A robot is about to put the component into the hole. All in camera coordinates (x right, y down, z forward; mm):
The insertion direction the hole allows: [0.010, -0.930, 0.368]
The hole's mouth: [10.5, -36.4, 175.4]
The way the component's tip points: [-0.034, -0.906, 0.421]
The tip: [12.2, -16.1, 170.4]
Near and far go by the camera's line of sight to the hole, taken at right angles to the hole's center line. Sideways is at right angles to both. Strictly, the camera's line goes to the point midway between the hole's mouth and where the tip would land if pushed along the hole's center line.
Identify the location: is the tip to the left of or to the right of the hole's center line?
Right

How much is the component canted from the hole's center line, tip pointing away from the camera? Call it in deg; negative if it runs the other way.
+3

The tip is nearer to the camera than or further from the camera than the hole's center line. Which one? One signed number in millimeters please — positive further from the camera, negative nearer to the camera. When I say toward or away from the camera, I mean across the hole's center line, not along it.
+3

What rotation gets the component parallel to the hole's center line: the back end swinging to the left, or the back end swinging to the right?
Left
